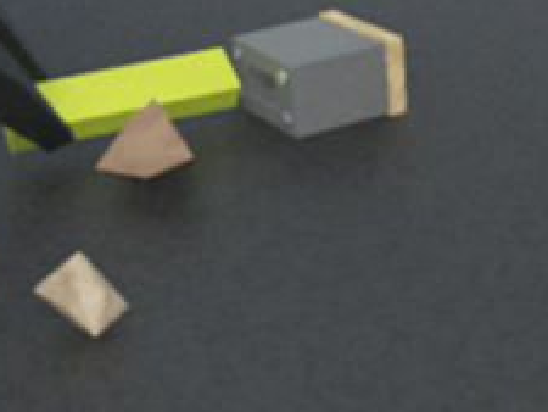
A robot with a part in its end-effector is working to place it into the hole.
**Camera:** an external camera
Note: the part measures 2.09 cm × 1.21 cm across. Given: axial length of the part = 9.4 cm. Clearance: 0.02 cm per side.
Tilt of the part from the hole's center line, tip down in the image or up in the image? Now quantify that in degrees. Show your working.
Tip at [228, 76]
50 mm back along its center line: [112, 100]
If it were straight, that would be at [117, 104]
The difference has a component of 5.4 px up in the image
At about 2.54 px/mm, that's 5.4 / 2.54 = 2.1 mm
Its tail end leans asin(2.1 / 50) = 2° that way, so its tip points down in the image
Answer: 2 degrees down

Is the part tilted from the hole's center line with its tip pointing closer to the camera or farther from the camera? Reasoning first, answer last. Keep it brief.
If it were straight, the part would be seen about 64° from end-on
It's seen about 70° from end-on
Its tail end leans 70 - 64 = 6° farther from the camera, so its tip points closer to the camera
Answer: Closer

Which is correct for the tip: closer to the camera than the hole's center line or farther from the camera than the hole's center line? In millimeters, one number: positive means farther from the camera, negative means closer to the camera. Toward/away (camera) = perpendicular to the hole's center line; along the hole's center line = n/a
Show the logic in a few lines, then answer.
Tip at [228, 76], hole at [260, 86]
Gap along the axis ≈ 6.3 mm
Pushed straight in, it lands at [242, 73]
Its miss has a component of 15.1 px farther from the camera
Scale that way ≈ 1.11 px/mm
Offset = 15.1 / 1.11 = 13.6 mm
Answer: 13.6

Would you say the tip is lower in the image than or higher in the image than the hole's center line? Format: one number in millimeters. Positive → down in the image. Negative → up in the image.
-6.7

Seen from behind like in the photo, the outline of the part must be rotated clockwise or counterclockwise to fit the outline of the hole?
counterclockwise

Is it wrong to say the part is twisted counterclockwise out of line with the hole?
Yes
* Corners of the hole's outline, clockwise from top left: [246, 64], [273, 78], [275, 108], [248, 93]
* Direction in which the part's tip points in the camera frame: [0.95, -0.16, 0.26]
